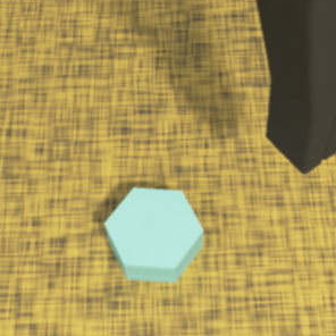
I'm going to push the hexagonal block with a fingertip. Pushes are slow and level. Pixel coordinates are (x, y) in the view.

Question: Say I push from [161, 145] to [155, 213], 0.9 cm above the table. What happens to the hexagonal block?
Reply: It slides along with almost no turn.
